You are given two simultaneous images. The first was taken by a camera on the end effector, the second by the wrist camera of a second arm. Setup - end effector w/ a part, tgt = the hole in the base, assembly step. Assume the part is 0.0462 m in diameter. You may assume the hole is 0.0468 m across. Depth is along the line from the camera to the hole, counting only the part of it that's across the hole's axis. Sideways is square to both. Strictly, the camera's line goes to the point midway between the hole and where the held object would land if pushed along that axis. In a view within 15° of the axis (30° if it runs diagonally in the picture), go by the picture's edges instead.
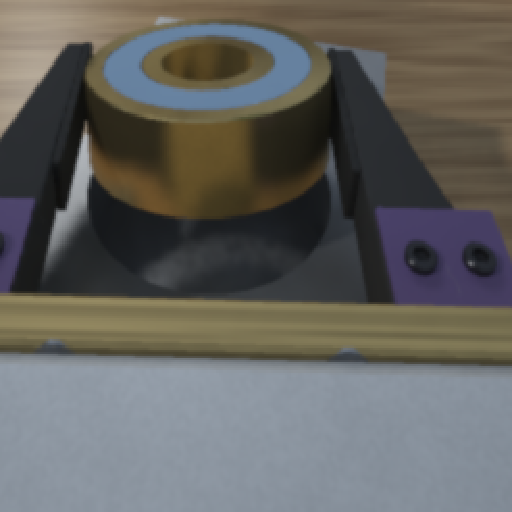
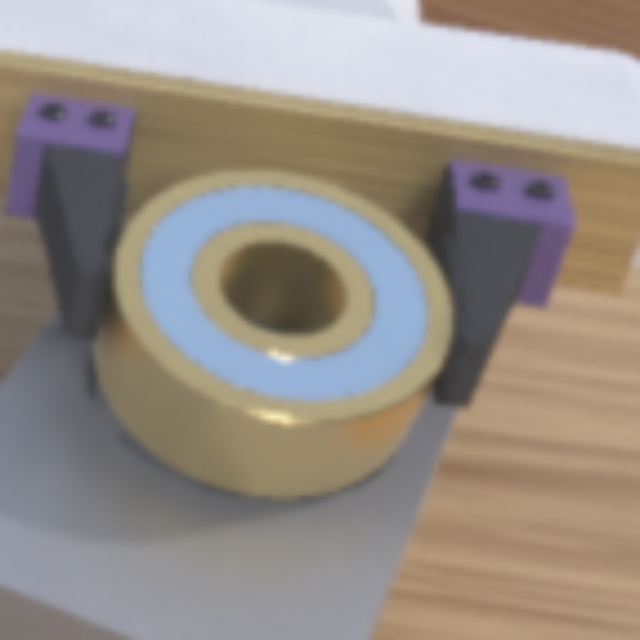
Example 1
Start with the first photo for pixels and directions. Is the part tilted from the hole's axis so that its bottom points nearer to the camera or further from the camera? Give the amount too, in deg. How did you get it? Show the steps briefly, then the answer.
If it were straight, the part would be seen about 48° from end-on
It's seen about 60° from end-on
Its rear end leans 60 - 48 = 12° further from the camera, so its bottom points nearer to the camera
Answer: 12° nearer

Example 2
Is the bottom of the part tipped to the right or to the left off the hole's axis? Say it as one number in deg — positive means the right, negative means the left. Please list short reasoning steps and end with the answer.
Bottom at (209, 143)
10 mm back along its center line: (208, 94)
If it were straight, that would be at (211, 101)
The difference has a component of 2.8 px to the left
At about 5.27 px/mm, that's 2.8 / 5.27 = 0.5 mm
Its rear end leans asin(0.5 / 10) = 3° that way, so its bottom points to the right
Answer: 3

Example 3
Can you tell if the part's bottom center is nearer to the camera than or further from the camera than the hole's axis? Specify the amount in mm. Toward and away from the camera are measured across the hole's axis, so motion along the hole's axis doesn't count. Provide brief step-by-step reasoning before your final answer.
The first photo: bottom at (209, 143), hole at (209, 185)
The second photo: bottom at (253, 366), hole at (243, 393)
Let g be the gap along the axis, d the offset away from the first photo's camera, and s the offset to the right in the first photo
s ≈ -0.2 mm
In the first photo it looks 7.4 mm out along the axis: 0.71 g + 0.7 d = 7.4
In the second photo it looks 4.2 mm out along the axis: 0.8 g - 0.6 d - 0.05 s = 4.2
Solving: g = 7.5 mm, d = 3.0 mm
Answer: 3.0 mm further
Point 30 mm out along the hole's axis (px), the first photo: (213, 54)
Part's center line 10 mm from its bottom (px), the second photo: (270, 320)
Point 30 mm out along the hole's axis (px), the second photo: (286, 224)
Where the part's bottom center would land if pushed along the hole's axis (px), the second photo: (242, 406)
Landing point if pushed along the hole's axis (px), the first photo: (209, 173)
